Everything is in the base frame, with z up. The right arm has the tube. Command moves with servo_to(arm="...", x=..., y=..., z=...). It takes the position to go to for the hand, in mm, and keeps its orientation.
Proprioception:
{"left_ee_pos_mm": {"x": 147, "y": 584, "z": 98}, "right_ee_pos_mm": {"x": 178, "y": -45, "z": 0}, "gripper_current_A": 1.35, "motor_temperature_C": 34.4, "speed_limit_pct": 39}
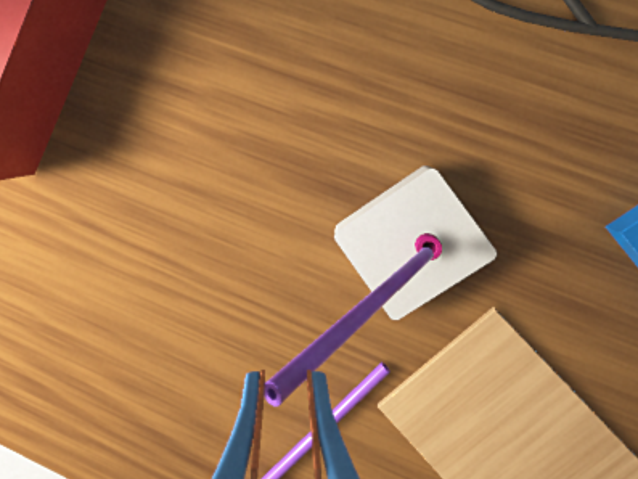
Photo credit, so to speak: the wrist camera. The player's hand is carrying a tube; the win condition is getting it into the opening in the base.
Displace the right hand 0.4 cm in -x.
servo_to(arm="right", x=174, y=-45, z=0)
